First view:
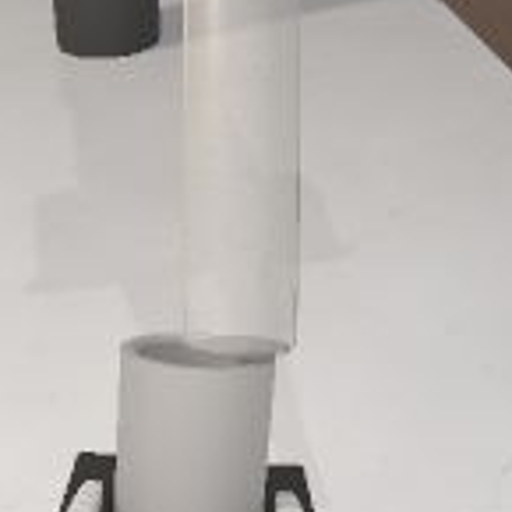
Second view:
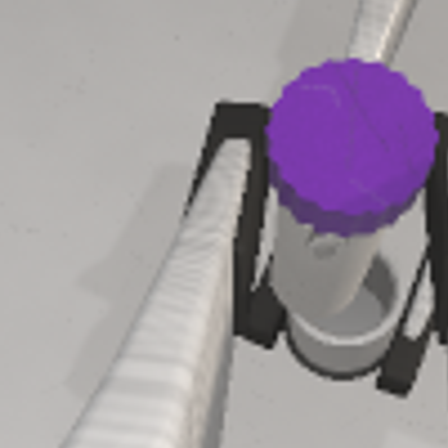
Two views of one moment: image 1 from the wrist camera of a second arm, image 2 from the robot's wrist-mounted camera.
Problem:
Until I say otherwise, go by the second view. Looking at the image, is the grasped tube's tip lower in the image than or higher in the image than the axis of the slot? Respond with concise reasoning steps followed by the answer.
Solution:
Tip at [315, 277], slot at [346, 287]
Gap along the axis ≈ 0.6 mm
Pushed straight in, it lands at [315, 278]
Its miss has a component of 8.8 px toward the top of the picture
Scale that way ≈ 5.83 px/mm
Offset = 8.8 / 5.83 = 1.5 mm
So: higher
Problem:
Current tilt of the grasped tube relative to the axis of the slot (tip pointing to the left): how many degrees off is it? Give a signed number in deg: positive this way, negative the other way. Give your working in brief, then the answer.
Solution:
Tip at [315, 277]
50 mm back along its center line: [340, 183]
If it were straight, that would be at [313, 182]
The difference has a component of 27.0 px to the right
At about 8.48 px/mm, that's 27.0 / 8.48 = 3.2 mm
Its rear end leans asin(3.2 / 50) = 4° that way, so its tip points to the left
So: +4
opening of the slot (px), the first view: [198, 349]
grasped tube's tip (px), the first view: [239, 347]
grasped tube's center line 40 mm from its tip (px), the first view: [242, 27]
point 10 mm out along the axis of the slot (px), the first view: [203, 271]
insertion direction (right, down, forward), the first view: [-0.06, 0.99, 0.09]
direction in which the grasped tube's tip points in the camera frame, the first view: [-0.01, 0.99, 0.11]
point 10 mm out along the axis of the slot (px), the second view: [347, 273]
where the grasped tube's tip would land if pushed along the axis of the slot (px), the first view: [239, 351]
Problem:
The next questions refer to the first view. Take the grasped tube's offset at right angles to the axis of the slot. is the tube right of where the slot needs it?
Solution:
yes
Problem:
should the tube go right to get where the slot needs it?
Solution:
no
